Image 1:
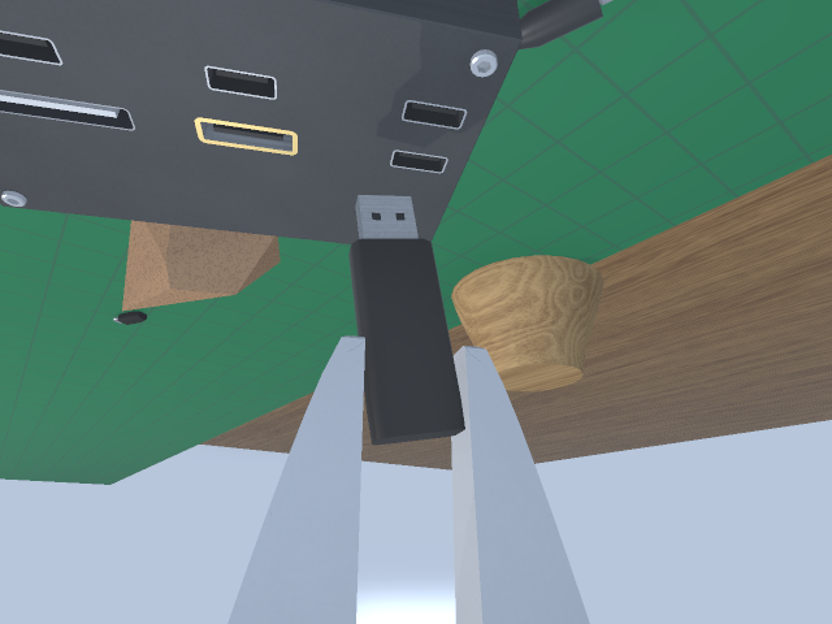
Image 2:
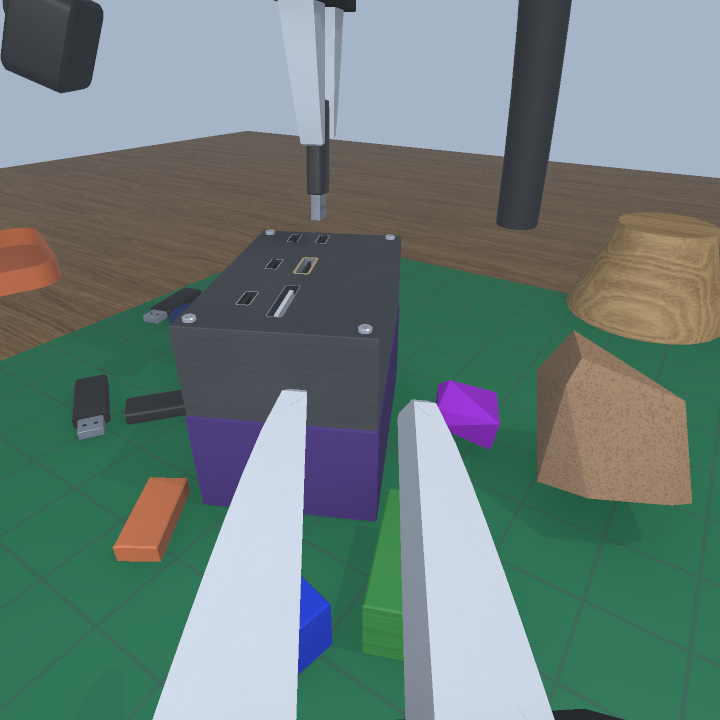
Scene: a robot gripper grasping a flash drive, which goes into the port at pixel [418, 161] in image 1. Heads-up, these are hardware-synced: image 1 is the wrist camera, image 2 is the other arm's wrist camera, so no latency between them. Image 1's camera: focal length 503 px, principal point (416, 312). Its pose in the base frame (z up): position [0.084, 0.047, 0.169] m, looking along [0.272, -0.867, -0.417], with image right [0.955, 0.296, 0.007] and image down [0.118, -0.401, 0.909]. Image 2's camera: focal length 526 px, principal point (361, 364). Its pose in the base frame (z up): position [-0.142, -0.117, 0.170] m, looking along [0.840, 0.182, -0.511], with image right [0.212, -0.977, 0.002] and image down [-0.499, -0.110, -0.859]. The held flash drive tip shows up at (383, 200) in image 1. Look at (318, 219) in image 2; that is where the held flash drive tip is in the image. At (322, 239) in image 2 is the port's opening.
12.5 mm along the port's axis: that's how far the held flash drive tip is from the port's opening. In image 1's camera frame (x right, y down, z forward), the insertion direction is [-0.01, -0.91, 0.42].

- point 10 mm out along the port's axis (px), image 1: (419, 196)
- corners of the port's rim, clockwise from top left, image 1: (394, 151), (446, 158), (441, 172), (391, 165)
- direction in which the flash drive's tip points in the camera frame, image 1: [-0.15, -0.91, 0.38]
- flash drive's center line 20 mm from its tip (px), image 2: (318, 175)
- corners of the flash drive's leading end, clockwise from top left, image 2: (310, 220), (316, 217), (325, 218), (320, 220)
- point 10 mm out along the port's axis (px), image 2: (321, 219)
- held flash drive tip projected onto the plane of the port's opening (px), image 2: (319, 244)
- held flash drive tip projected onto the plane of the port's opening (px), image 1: (384, 157)
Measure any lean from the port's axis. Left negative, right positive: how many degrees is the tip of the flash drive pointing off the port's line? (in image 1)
-8°
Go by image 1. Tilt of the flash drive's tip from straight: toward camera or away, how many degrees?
Toward, 2°
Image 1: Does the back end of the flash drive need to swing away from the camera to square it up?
No
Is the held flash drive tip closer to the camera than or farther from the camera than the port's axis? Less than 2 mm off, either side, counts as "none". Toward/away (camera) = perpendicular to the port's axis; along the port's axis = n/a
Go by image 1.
none
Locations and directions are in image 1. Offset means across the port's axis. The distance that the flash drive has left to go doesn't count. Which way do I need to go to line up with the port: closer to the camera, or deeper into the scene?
Deeper into the scene.
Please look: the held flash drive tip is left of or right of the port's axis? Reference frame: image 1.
left
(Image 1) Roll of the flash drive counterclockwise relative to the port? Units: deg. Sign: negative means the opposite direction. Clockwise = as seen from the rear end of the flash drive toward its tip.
-2
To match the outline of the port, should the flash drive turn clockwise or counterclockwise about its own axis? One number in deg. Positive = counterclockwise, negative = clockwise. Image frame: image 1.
2
